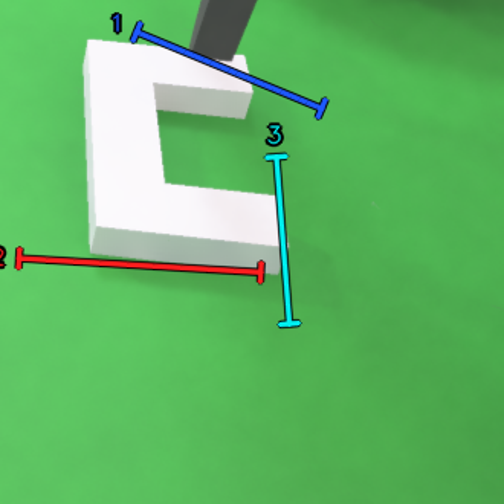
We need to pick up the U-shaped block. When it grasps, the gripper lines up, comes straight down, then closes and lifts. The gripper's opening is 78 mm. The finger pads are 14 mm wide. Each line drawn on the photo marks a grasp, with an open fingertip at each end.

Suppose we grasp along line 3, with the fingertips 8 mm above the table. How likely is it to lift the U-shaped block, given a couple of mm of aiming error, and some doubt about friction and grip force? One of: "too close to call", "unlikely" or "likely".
likely
